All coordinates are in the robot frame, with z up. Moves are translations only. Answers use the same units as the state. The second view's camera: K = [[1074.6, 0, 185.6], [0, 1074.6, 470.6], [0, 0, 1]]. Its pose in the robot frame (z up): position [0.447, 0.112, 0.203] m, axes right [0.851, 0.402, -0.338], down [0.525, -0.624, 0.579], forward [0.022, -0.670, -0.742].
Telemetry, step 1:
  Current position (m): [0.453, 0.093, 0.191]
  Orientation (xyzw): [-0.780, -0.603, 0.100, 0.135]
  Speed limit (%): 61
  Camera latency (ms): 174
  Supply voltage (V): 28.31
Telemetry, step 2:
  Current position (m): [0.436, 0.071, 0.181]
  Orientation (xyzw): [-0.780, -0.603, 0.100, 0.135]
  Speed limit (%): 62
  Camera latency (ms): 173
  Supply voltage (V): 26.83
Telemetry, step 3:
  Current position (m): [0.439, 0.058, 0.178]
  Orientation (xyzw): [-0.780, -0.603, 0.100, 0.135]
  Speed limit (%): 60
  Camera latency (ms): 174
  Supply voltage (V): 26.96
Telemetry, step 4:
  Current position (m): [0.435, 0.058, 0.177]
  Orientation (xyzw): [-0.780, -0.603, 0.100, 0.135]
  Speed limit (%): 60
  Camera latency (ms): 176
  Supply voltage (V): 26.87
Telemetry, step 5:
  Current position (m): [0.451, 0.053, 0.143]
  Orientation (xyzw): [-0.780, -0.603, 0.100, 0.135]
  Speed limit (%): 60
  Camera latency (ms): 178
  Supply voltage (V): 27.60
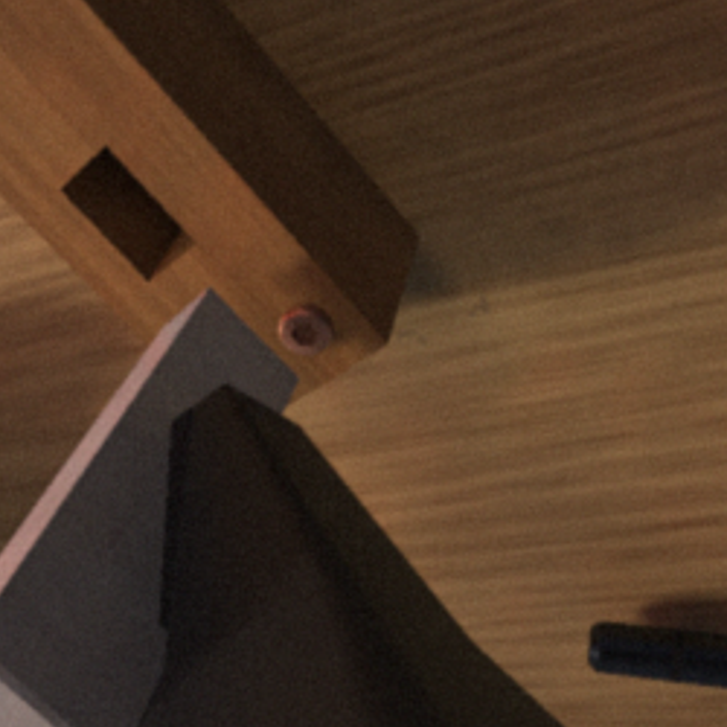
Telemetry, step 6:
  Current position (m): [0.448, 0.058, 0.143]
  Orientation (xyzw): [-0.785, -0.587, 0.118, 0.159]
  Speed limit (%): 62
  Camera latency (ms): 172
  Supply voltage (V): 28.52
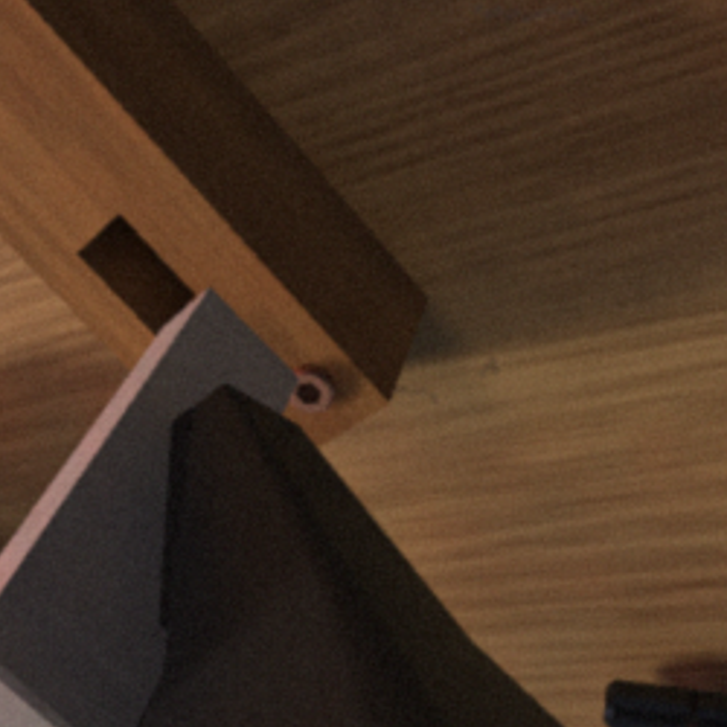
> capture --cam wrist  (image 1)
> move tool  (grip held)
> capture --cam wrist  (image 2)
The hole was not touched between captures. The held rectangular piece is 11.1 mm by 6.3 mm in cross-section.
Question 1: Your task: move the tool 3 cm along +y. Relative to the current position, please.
[0.000, 0.030, 0.000]

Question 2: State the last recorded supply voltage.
28.52 V

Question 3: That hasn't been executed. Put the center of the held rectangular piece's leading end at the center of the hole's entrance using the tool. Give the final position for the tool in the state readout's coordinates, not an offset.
[0.437, 0.056, 0.138]
